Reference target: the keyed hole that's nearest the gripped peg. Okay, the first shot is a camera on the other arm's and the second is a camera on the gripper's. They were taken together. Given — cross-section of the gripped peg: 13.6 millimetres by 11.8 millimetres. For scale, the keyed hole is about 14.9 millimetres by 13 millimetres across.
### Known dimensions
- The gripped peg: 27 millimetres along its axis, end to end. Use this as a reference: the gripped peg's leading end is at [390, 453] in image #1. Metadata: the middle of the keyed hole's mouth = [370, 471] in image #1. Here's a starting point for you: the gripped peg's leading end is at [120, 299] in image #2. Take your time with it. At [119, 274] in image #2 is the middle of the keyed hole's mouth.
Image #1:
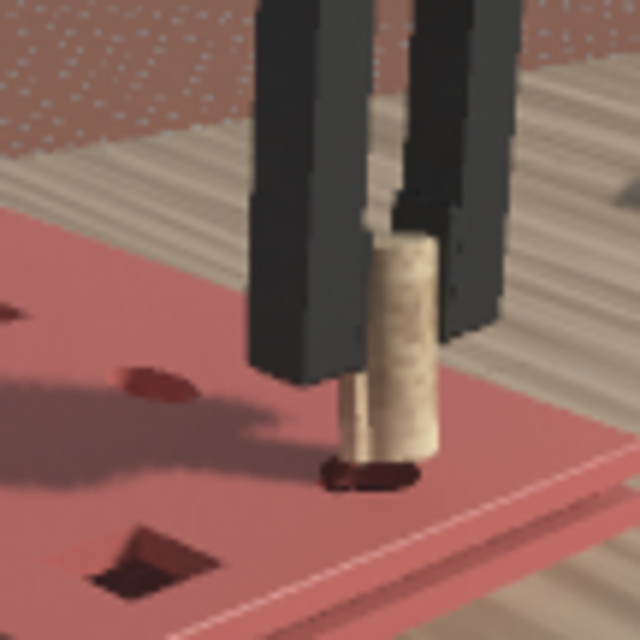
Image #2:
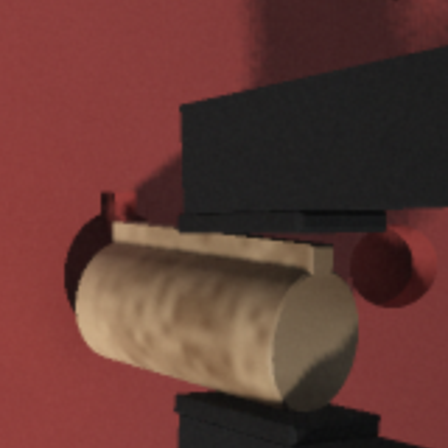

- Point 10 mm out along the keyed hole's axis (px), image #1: [374, 398]
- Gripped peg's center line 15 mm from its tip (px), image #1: [388, 335]
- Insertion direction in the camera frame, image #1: [-0.06, 0.92, 0.39]
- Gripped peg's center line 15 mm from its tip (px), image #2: [219, 321]
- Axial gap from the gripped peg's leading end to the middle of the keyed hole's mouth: 2.2 mm
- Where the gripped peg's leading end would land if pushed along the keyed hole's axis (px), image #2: [109, 298]
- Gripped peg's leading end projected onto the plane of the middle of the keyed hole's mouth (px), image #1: [390, 469]
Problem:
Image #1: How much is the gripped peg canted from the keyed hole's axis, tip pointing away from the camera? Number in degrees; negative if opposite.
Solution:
-10
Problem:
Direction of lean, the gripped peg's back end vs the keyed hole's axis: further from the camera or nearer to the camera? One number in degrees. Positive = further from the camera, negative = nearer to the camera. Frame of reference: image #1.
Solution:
10
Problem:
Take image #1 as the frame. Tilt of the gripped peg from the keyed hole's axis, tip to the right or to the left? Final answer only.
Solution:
Right
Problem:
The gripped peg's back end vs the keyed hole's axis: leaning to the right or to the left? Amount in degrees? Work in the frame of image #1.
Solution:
4° left
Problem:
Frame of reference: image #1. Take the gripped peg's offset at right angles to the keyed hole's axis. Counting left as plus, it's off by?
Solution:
-2.4 mm
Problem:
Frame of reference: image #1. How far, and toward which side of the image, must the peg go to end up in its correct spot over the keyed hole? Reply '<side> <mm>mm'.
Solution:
left 2.4mm
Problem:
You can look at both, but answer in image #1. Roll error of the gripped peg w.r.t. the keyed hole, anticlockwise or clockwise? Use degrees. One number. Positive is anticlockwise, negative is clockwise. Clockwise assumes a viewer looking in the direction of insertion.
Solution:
0
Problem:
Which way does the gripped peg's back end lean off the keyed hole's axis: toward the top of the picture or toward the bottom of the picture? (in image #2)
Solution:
Down
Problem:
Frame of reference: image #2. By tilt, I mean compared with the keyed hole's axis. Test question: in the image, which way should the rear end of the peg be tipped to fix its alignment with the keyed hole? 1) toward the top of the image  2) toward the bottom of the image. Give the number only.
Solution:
1
